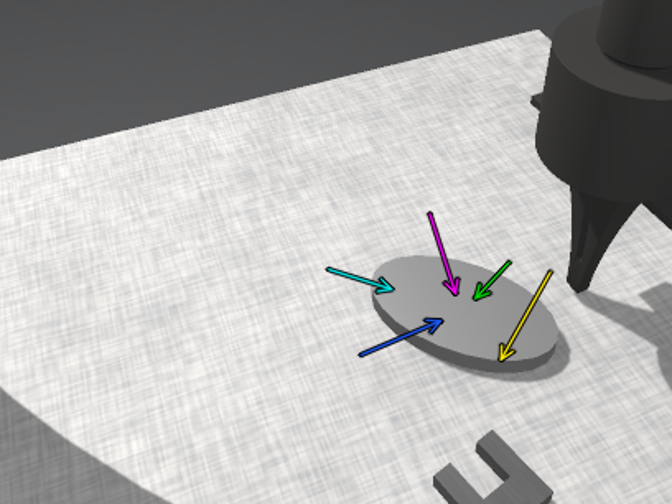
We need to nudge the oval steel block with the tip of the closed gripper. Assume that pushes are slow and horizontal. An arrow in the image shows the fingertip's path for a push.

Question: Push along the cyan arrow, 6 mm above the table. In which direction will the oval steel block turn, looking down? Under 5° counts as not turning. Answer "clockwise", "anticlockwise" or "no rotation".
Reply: no rotation
